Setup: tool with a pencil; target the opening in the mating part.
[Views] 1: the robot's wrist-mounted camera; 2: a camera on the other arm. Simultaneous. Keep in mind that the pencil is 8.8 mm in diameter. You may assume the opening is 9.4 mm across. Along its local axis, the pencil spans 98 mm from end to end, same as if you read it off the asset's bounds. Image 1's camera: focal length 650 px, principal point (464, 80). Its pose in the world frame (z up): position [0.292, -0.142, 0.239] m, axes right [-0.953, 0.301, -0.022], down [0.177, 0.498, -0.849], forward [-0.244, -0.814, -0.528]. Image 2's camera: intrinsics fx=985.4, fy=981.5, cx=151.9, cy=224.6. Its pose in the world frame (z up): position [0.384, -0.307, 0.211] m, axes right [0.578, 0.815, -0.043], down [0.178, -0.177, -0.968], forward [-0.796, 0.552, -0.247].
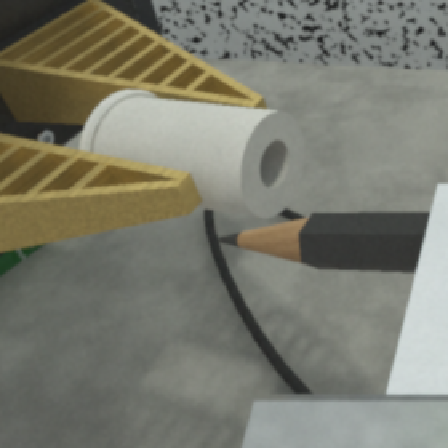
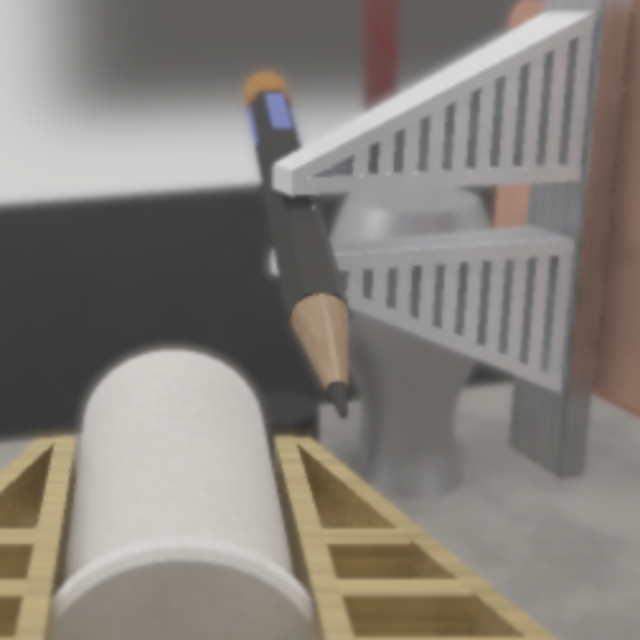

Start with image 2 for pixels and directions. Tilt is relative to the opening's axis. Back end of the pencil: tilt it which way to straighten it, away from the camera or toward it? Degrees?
Away from the camera, 11°
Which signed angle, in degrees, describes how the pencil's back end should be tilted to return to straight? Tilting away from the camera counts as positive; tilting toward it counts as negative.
+11°
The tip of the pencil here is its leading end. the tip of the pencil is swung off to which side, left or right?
left
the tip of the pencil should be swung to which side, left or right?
right
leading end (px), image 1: (220, 239)
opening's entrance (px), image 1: (275, 164)
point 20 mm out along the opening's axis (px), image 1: (367, 176)
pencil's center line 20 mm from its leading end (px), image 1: (317, 241)
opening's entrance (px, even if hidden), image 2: (172, 430)
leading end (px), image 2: (343, 416)
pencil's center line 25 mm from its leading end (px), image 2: (314, 294)
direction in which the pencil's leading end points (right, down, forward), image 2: [0.00, 0.51, -0.86]
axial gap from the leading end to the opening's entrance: 2.1 mm
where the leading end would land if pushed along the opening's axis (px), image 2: (347, 425)
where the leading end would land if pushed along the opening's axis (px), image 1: (210, 237)
